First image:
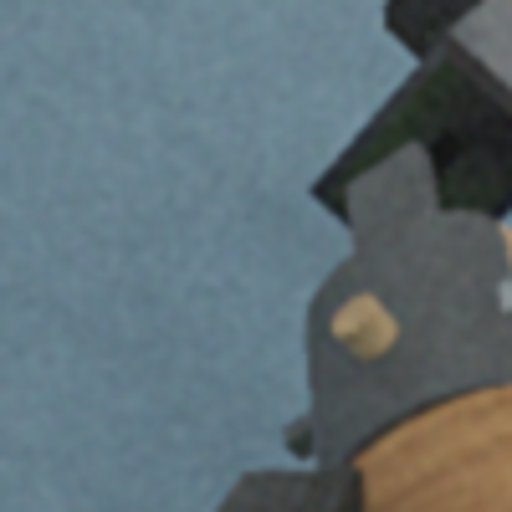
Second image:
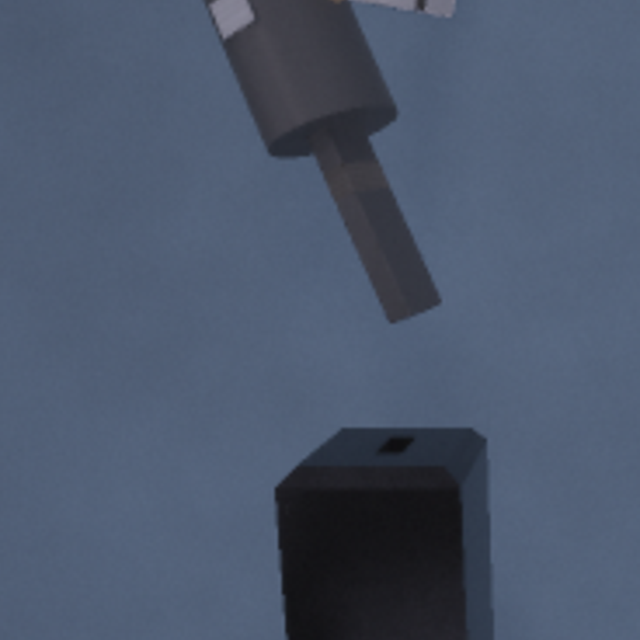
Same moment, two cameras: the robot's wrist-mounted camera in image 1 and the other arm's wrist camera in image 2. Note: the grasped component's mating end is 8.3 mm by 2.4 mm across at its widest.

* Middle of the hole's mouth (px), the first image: (429, 169)
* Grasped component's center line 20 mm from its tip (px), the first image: (405, 293)
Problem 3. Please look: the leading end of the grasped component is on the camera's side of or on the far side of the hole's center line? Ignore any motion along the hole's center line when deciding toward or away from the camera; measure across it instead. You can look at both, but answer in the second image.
Camera's side
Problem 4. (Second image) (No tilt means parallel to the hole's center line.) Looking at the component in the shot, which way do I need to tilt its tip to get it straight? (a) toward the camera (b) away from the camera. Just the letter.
b
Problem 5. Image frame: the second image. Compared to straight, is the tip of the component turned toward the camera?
Yes
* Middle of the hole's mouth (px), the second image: (395, 444)
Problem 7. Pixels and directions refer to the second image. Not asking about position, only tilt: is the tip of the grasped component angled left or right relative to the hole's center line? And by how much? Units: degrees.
23° right
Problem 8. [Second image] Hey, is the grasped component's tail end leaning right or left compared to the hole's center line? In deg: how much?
23° left
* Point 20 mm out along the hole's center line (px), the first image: (384, 221)
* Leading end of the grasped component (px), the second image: (417, 313)
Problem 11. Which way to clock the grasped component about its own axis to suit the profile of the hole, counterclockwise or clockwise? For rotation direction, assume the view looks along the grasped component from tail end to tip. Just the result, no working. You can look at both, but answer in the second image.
Counterclockwise
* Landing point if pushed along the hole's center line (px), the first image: (415, 141)
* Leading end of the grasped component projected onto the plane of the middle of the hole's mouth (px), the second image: (421, 447)
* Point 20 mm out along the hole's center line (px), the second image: (388, 238)
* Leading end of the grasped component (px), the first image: (387, 171)
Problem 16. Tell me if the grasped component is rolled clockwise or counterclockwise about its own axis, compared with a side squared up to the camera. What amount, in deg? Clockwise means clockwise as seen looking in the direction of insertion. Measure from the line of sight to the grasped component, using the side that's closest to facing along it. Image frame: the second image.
25° clockwise
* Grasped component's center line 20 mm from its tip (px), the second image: (332, 124)
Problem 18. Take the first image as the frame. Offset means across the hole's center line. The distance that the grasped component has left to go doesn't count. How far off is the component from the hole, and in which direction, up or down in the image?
2.8 mm up
